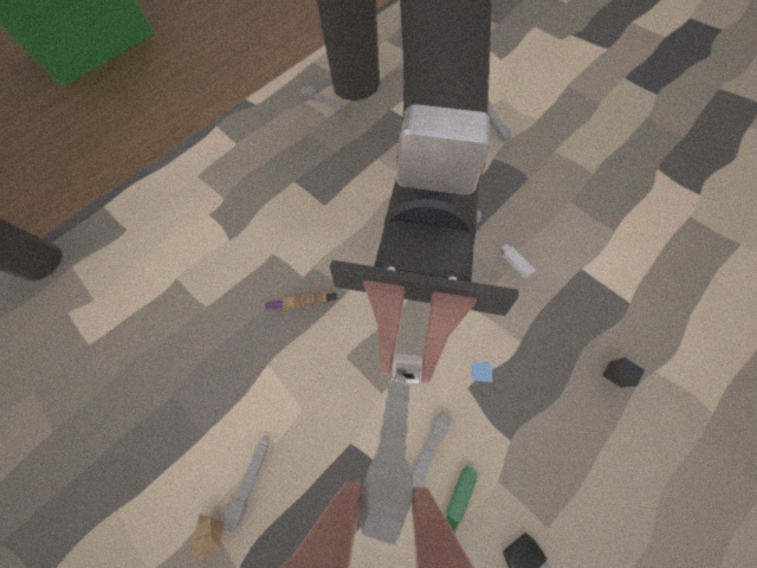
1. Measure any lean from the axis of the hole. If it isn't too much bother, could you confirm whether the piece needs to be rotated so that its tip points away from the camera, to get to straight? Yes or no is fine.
Yes
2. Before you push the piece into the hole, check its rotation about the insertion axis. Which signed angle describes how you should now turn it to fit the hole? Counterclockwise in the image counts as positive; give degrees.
+13°
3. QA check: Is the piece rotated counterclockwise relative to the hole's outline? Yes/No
No
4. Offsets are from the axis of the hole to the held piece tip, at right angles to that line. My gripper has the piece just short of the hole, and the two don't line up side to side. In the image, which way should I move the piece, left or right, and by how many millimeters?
Right, 3 mm
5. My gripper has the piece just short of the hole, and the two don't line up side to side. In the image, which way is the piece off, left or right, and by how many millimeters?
Left, 3 mm
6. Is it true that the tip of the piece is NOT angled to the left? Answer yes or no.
yes
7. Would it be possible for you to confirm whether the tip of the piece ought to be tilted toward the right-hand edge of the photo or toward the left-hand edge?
It ought to be tilted toward the left-hand edge.
